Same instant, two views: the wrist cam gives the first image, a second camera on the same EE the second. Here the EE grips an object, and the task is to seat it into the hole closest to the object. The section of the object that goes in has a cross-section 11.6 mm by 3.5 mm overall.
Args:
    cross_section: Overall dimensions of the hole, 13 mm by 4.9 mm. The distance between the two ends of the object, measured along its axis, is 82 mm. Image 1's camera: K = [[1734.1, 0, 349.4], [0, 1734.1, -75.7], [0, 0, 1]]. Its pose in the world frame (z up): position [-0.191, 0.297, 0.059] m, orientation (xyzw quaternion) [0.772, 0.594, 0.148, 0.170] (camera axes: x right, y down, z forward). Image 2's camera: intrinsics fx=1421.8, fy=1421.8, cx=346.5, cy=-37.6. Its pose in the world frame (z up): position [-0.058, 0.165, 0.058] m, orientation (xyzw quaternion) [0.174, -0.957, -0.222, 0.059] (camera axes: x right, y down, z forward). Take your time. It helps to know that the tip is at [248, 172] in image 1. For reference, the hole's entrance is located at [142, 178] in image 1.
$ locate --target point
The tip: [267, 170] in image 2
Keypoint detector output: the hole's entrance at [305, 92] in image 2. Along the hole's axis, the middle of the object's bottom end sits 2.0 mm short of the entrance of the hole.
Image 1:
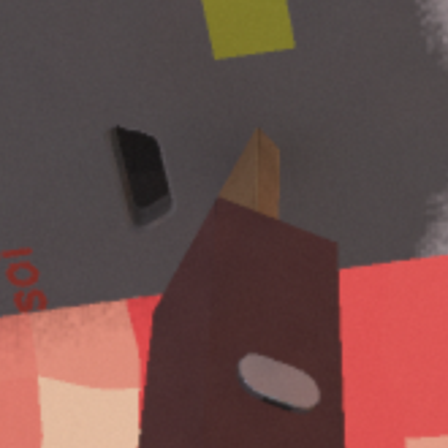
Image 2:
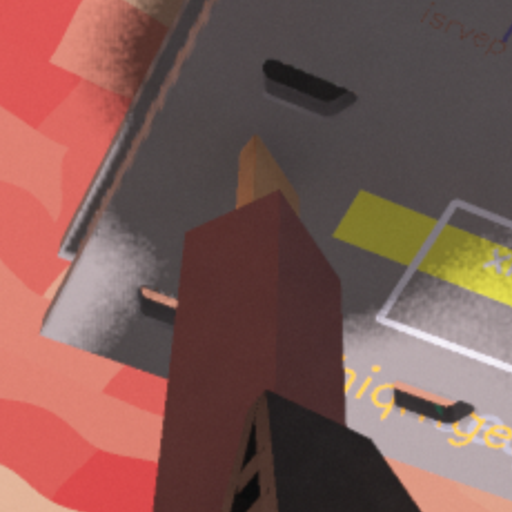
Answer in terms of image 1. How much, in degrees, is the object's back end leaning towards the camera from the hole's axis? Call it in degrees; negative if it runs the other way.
-0.4
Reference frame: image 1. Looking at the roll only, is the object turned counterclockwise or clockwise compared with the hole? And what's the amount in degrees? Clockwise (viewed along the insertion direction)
35.3° clockwise
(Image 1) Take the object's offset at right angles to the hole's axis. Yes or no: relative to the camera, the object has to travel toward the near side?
No
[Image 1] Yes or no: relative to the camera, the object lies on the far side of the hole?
No
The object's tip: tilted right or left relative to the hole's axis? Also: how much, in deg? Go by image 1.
0.2° left
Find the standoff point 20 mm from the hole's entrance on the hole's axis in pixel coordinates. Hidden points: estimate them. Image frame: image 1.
[126, 296]
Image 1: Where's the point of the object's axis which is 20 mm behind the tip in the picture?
[243, 293]
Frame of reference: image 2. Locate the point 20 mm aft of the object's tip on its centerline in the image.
[263, 269]
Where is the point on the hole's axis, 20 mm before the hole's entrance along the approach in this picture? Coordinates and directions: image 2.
[307, 185]
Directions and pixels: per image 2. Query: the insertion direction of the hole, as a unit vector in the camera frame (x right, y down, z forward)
[-0.04, -0.45, 0.89]
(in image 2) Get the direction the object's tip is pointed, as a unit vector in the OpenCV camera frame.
[-0.03, -0.44, 0.90]
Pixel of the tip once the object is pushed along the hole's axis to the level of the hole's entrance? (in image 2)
[267, 161]
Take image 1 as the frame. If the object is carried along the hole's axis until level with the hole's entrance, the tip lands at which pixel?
[249, 162]
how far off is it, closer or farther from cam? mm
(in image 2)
farther, 10 mm
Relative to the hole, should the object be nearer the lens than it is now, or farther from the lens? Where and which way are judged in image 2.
Nearer
